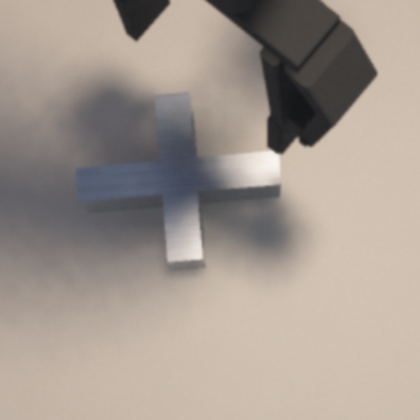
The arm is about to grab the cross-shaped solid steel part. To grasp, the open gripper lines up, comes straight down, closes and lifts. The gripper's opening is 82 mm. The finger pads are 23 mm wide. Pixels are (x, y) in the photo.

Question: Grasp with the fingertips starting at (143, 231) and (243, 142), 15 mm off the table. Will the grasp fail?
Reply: No.
